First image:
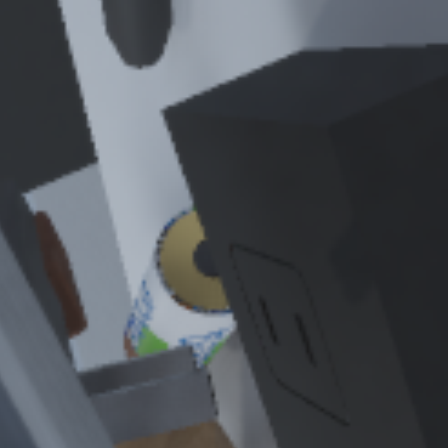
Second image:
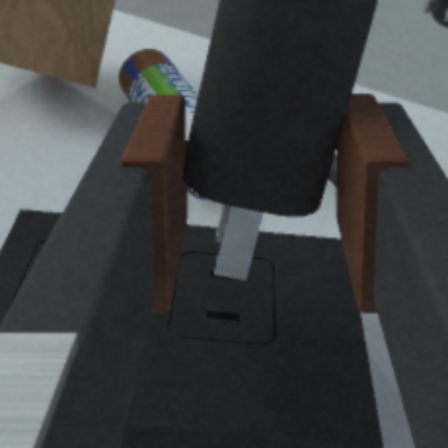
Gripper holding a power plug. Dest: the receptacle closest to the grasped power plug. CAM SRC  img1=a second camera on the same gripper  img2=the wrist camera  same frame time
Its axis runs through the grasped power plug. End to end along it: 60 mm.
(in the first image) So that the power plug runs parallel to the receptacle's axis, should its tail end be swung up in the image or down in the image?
down

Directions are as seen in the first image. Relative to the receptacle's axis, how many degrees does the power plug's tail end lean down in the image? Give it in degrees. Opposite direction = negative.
-10

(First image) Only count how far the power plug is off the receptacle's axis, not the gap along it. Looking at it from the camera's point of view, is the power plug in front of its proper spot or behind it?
front

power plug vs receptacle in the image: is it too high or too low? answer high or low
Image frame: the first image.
low

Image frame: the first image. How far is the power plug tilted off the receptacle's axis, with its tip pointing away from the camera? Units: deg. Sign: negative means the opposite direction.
-6

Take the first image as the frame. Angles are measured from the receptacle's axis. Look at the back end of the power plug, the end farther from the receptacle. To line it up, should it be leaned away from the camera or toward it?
Toward it

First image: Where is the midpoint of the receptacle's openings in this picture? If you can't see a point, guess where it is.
(286, 330)

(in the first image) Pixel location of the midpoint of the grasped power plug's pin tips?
(205, 379)

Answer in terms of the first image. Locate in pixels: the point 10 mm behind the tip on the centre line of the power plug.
(127, 398)

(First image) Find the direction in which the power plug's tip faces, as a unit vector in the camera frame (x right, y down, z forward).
[0.97, -0.24, -0.07]

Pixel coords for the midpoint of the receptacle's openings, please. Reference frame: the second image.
(224, 294)

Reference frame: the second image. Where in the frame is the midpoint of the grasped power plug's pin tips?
(229, 260)

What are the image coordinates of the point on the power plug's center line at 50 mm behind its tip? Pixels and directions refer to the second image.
(288, 24)

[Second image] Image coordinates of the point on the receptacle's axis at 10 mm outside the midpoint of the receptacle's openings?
(228, 257)

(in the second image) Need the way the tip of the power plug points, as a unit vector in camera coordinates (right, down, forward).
[-0.23, 0.94, 0.25]

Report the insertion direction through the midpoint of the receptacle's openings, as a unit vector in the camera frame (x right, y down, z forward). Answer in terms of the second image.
[-0.10, 0.91, 0.40]

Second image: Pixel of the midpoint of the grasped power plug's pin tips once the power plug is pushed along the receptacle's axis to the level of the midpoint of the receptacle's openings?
(223, 311)

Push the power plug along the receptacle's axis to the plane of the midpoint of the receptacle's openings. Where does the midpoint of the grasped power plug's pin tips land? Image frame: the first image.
(301, 337)

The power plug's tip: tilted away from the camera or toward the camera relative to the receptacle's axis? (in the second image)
toward

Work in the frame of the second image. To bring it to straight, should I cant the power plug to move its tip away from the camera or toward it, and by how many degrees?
Tip away from the camera, 9°
